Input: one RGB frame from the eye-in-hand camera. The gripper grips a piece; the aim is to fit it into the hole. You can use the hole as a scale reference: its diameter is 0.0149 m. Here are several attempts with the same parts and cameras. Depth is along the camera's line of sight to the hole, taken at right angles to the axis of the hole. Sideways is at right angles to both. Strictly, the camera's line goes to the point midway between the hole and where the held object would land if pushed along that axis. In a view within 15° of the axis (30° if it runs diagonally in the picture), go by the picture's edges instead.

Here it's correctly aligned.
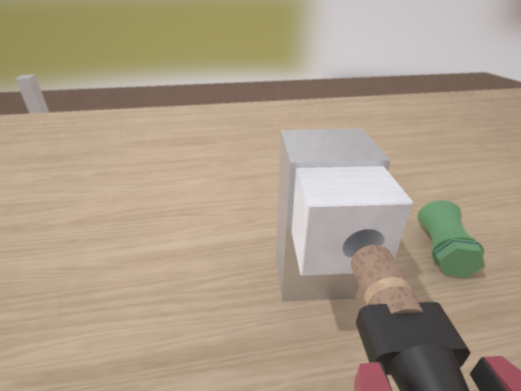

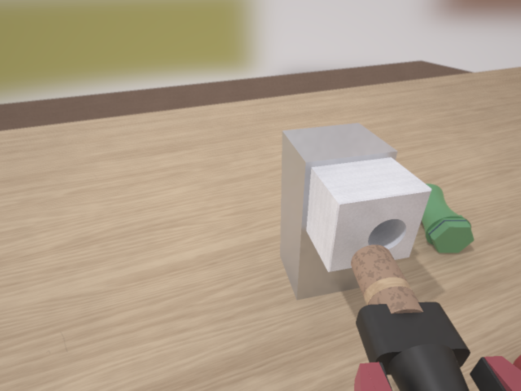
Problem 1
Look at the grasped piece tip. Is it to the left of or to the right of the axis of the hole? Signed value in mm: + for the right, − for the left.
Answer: -9
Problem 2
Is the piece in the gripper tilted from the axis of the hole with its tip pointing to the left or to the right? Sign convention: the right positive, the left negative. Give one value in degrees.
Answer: 7.2
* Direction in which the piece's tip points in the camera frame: [-0.05, -0.54, 0.84]
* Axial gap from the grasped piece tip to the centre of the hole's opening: 9 mm

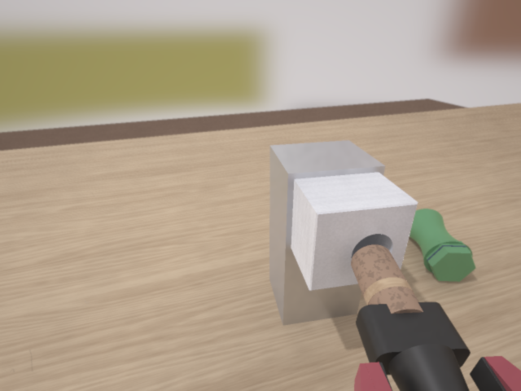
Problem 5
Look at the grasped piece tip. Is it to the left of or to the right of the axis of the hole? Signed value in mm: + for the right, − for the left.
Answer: -2
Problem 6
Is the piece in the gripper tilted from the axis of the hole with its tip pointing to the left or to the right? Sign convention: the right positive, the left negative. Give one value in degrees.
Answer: 8.9
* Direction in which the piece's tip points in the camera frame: [-0.05, -0.54, 0.84]
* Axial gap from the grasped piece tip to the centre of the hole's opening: 3 mm

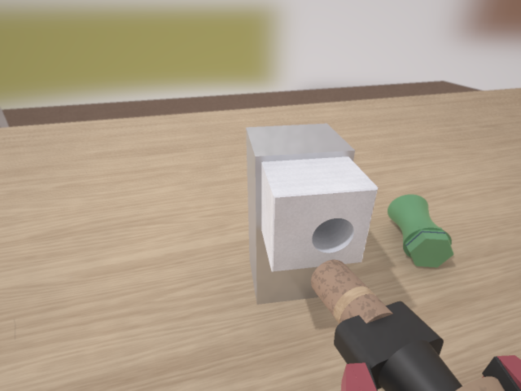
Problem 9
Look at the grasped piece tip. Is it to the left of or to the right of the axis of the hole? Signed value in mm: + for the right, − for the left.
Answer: -7
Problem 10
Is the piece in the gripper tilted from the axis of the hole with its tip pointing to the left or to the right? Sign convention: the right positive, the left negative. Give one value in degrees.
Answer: -13.5
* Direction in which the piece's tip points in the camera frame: [-0.35, -0.40, 0.85]
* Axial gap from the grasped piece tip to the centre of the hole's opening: 9 mm

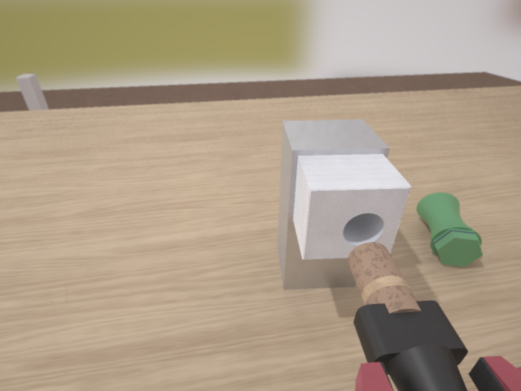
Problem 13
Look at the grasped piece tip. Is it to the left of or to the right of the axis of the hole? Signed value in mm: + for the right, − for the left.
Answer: -3
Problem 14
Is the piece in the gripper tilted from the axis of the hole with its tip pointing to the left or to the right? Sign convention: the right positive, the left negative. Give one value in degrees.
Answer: -0.1
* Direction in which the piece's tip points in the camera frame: [-0.08, -0.58, 0.81]
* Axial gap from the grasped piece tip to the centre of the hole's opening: 12 mm

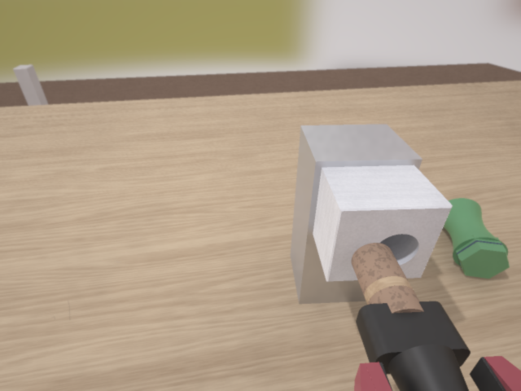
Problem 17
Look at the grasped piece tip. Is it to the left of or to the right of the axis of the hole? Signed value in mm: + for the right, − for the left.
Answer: -8
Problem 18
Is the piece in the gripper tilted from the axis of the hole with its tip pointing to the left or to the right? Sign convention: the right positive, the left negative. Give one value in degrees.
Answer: 0.0
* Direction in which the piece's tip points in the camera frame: [-0.05, -0.57, 0.82]
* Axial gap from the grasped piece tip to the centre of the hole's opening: 0 mm

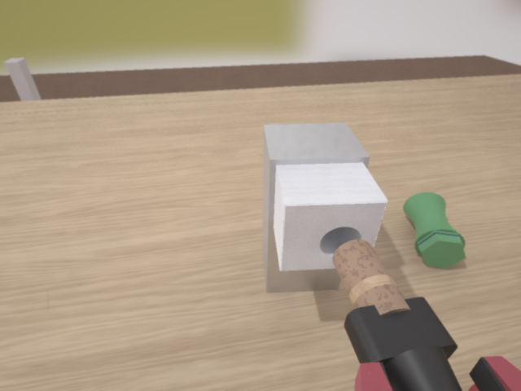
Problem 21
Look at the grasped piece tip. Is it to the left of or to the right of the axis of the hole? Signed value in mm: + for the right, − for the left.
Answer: 2
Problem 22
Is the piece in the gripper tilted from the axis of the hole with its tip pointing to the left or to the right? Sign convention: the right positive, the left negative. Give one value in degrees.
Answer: -5.8
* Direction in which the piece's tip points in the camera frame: [-0.19, -0.61, 0.77]
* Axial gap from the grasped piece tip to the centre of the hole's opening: 9 mm

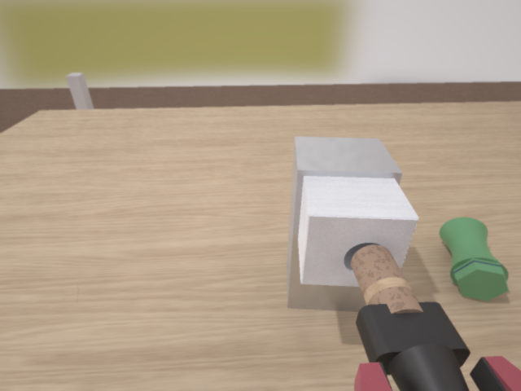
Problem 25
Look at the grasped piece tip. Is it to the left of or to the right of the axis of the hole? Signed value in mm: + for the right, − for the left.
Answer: 1
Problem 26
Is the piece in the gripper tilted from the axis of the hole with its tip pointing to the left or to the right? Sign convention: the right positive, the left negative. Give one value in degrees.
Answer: -5.8
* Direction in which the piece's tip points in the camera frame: [-0.05, -0.54, 0.84]
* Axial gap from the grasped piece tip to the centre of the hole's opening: 2 mm
